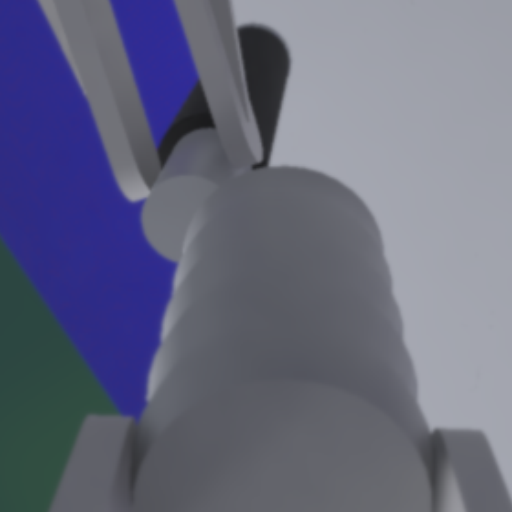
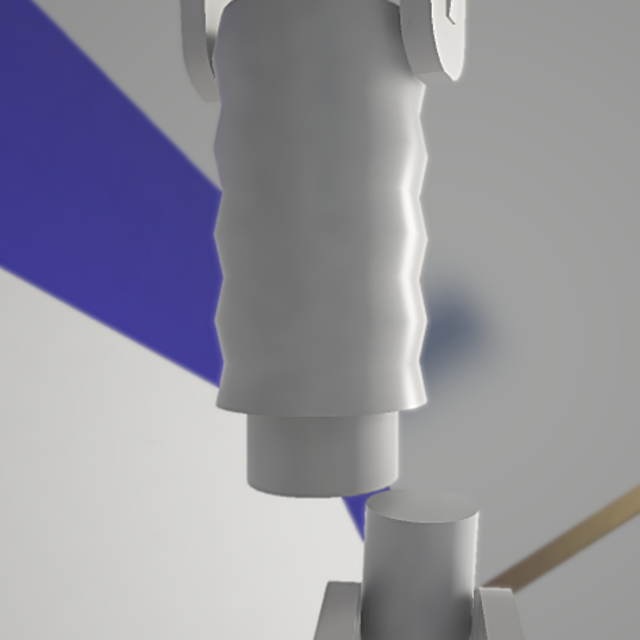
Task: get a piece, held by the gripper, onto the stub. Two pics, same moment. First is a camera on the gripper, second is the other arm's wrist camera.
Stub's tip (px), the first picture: (189, 220)
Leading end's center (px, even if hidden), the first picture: (283, 230)
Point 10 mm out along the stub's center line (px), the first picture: (179, 243)
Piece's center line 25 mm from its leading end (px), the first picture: (283, 297)
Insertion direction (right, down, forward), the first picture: [0.04, -0.25, 0.97]
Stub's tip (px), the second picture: (422, 504)
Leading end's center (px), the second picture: (323, 478)
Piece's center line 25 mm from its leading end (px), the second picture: (323, 322)
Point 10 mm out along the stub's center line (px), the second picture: (425, 439)
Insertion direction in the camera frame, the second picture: [-0.05, 1.00, 0.06]
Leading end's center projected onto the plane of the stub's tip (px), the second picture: (323, 487)
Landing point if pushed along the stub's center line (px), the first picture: (284, 226)
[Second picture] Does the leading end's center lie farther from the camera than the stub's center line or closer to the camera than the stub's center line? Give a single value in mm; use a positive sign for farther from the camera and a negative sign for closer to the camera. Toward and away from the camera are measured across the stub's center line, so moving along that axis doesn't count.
7.0
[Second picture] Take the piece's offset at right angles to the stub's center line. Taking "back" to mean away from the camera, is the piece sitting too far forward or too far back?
too far back
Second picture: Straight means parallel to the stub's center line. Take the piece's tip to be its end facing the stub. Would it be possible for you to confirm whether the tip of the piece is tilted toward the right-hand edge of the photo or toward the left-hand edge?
It is tilted toward the right-hand edge.
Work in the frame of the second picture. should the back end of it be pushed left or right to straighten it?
right
